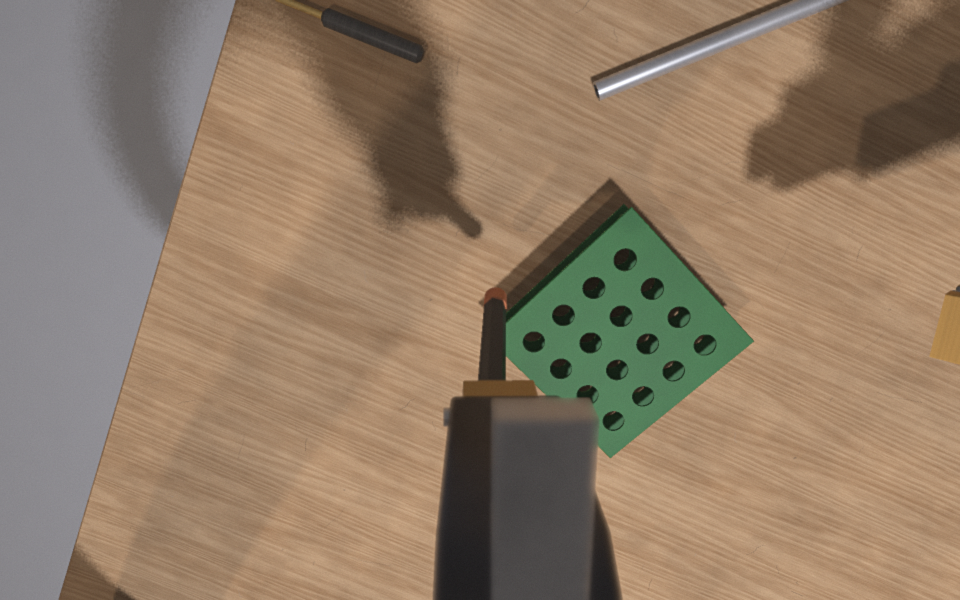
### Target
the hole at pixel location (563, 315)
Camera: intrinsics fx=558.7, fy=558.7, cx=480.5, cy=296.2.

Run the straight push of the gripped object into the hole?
No. Tilt the gripped object's tail end 3° right and 11° towards the camera, pivoting on its leading end. Shift the gripped object 32.4 mm right and 25.1 mm away from the camera. Then push it straight in.
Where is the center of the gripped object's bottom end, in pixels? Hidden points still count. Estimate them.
x=495, y=296
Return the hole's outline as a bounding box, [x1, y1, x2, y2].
[552, 304, 574, 326]
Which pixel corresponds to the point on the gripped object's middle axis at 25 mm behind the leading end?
x=494, y=320
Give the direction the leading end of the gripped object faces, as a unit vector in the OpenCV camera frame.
[0.04, -0.44, 0.90]
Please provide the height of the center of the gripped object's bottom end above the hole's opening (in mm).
28.6
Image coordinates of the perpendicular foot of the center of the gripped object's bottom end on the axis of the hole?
x=569, y=331
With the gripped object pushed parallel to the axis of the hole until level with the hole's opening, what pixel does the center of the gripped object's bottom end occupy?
x=496, y=283
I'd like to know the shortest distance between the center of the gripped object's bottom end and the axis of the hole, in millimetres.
41.0
